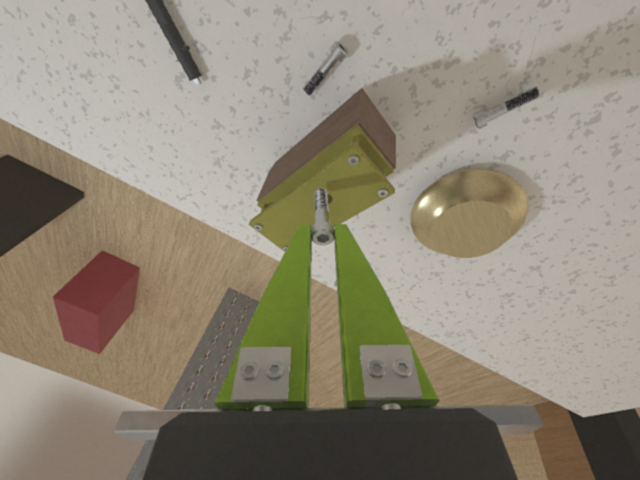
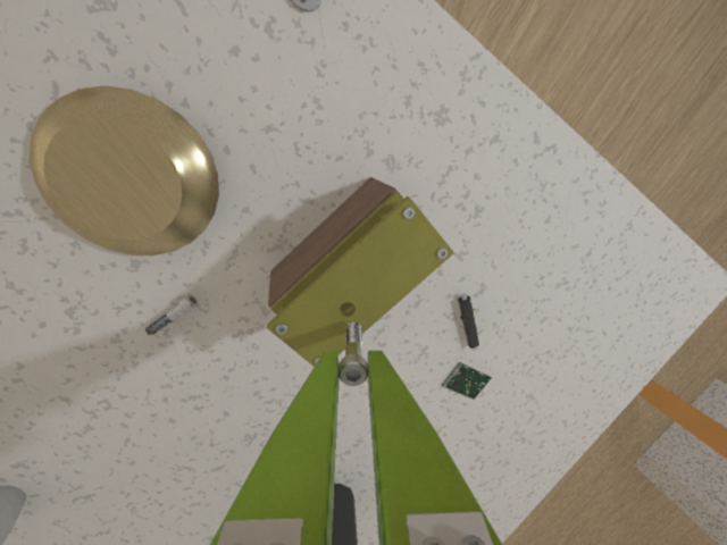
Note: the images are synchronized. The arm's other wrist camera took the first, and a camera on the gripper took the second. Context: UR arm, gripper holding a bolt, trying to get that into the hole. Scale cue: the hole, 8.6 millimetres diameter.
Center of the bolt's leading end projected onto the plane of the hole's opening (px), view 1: (322, 187)
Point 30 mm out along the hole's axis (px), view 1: (320, 231)
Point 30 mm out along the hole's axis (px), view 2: (355, 337)
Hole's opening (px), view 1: (326, 199)
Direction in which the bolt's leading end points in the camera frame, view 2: [-0.02, -0.34, 0.94]
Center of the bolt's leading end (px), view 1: (320, 193)
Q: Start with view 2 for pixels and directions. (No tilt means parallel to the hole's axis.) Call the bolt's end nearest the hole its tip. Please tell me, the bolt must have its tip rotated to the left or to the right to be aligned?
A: To the left.
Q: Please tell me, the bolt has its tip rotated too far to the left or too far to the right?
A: Too far to the right.
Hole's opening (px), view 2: (347, 309)
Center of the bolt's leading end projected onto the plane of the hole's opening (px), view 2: (352, 323)
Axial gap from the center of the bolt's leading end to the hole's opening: 5 mm
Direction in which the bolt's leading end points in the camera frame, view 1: [-0.03, -0.71, 0.71]
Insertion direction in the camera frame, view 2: [-0.17, -0.32, 0.93]
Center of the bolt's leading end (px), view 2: (354, 328)
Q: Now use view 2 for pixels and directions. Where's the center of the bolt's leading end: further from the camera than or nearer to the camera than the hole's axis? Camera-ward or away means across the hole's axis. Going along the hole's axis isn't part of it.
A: Further
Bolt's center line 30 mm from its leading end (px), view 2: (353, 361)
